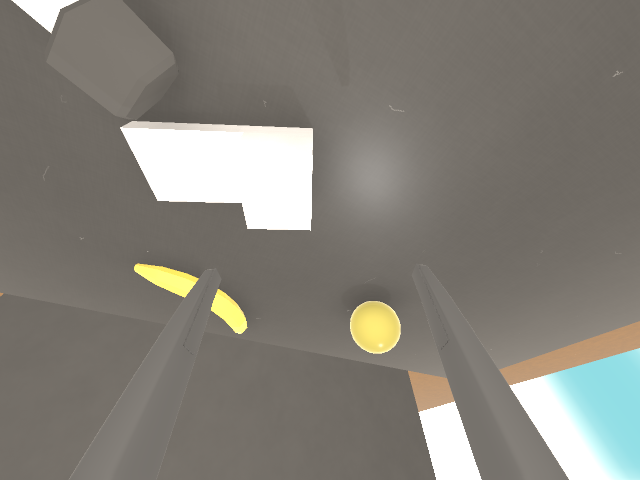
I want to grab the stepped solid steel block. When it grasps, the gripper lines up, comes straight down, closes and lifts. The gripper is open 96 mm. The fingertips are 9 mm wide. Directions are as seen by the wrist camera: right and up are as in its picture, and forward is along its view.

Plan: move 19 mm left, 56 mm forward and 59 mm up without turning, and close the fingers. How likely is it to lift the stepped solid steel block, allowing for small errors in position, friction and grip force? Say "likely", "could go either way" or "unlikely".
could go either way

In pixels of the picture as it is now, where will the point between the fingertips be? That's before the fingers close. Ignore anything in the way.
(291, 180)

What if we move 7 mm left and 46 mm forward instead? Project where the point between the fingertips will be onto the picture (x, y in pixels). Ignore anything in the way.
(307, 262)

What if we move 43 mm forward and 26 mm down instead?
(317, 301)
